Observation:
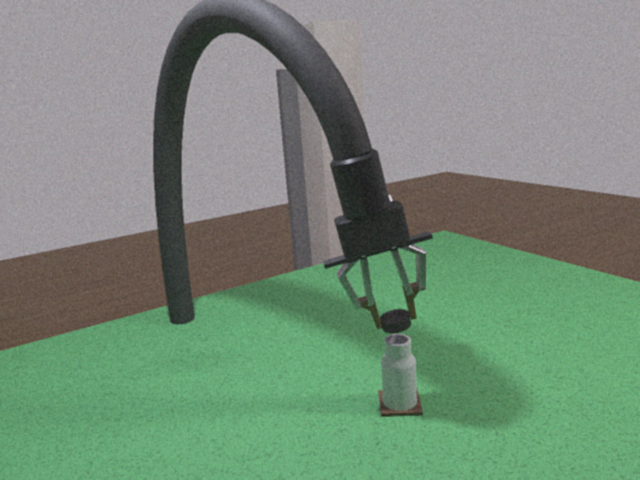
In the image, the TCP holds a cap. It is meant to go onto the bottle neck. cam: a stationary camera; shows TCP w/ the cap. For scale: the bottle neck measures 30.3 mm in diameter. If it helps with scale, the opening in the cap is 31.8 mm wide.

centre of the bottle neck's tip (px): (397, 339)
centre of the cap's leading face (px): (396, 326)
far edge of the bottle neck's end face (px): (397, 333)
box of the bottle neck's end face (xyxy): [385, 333, 410, 345]
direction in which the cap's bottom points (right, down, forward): [0.27, 0.92, 0.29]
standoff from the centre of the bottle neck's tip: 16.5 mm
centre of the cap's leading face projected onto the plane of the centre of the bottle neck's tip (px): (397, 338)

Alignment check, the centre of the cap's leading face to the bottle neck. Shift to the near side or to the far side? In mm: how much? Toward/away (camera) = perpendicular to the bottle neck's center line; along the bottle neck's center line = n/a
Unclear from this view: probably between 5.0 mm to the near side and 6.0 mm to the far side. I'd look again from closer, or from another side.

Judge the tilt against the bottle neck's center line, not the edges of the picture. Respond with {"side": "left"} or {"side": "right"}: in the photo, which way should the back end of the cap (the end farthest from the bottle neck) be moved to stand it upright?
{"side": "right"}

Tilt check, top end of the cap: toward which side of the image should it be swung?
Right
